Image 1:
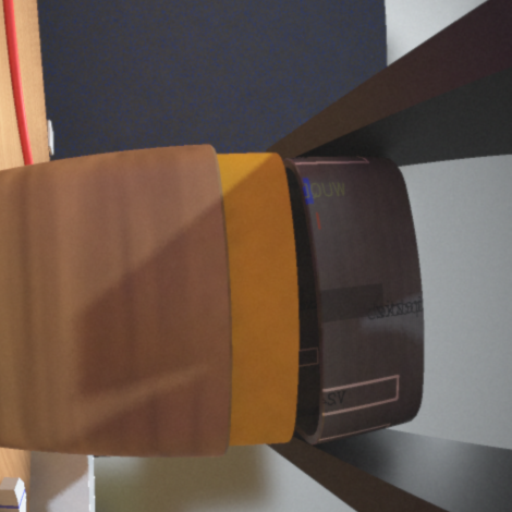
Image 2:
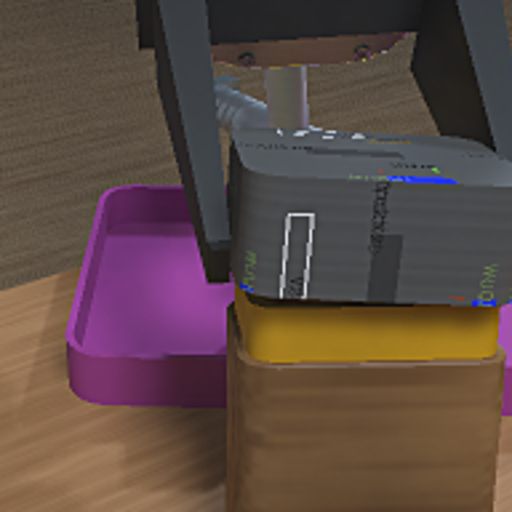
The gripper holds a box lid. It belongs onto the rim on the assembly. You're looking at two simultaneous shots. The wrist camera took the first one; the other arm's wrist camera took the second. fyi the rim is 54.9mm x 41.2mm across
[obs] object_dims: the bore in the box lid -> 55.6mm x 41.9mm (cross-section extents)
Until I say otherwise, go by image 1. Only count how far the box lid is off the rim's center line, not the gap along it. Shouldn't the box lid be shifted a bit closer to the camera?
Yes

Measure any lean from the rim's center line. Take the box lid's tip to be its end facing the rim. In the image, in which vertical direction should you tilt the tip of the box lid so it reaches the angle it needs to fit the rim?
Up

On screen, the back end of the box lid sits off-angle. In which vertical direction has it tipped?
Up

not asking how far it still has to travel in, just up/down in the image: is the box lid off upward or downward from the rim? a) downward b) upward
a

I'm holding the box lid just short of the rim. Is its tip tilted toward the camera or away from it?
Toward the camera.

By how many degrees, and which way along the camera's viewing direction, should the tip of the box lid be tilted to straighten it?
3° away from the camera
